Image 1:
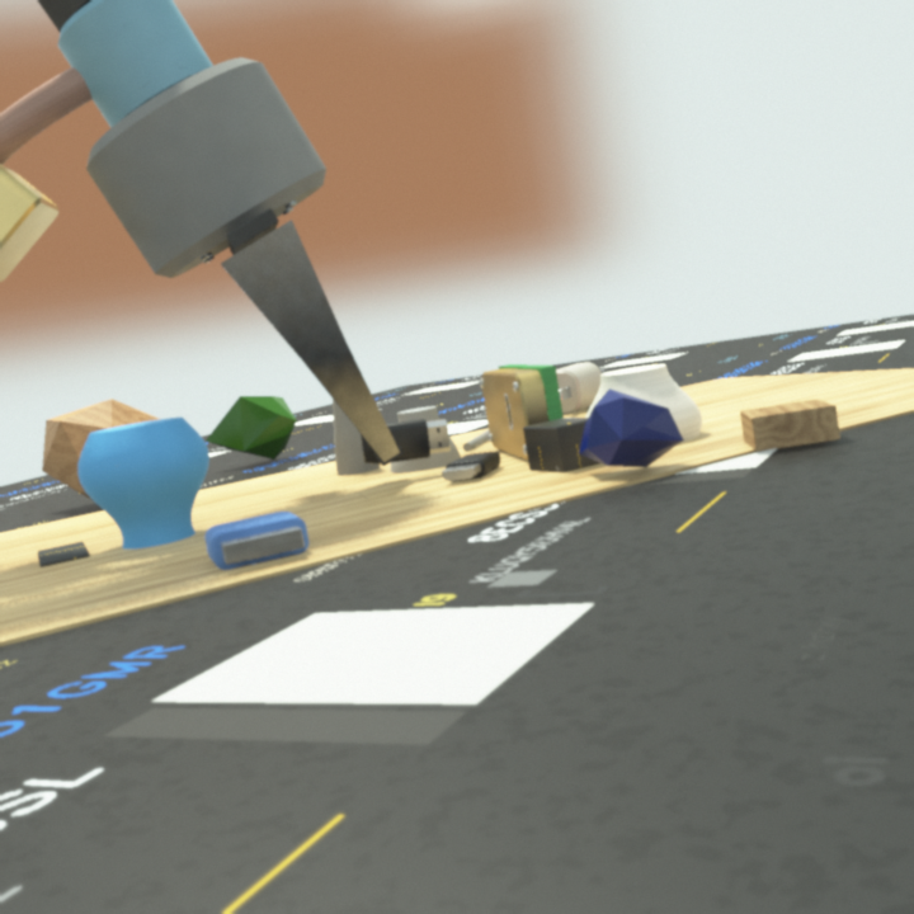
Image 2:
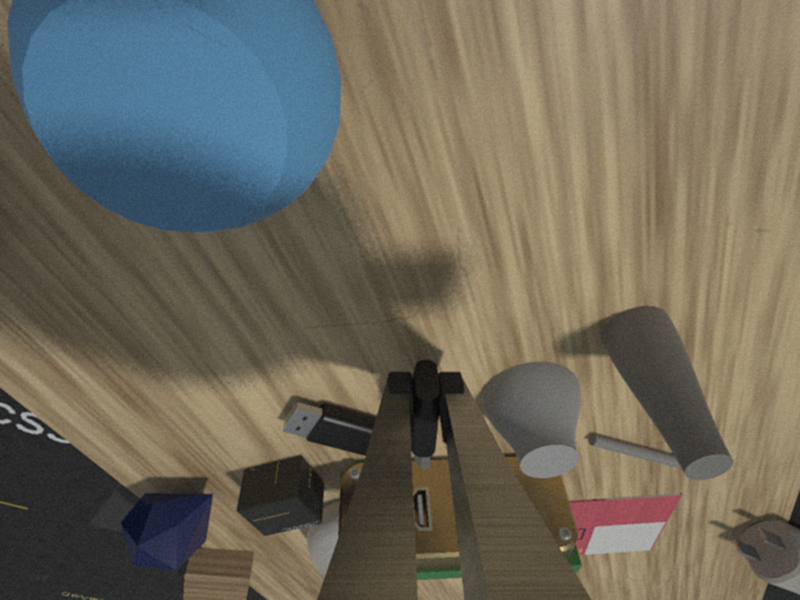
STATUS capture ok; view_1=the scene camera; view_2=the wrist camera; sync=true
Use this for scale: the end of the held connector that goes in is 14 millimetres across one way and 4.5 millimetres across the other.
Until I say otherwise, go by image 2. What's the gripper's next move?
Swing the held connector's tail end 3° farther from the camera, pivoting on its leading end. Twist it 3° counterclockwise, as seen from its tail end. Shift the held connector 1 mm right and 5 mm closer to the camera. Then guide it straight in.
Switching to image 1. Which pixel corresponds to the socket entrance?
(509,411)
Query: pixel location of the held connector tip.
(447,435)
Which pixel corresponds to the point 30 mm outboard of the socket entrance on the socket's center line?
(443,423)
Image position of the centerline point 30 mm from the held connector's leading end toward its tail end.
(380,444)
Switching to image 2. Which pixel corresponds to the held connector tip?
(421,449)
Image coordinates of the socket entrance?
(420,508)
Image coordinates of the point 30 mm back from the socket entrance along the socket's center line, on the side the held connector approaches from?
(423,461)
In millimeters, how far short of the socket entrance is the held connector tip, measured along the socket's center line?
29 mm
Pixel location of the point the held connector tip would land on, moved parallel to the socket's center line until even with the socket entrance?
(419,494)
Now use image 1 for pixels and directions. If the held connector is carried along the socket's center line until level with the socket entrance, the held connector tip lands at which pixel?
(511,424)
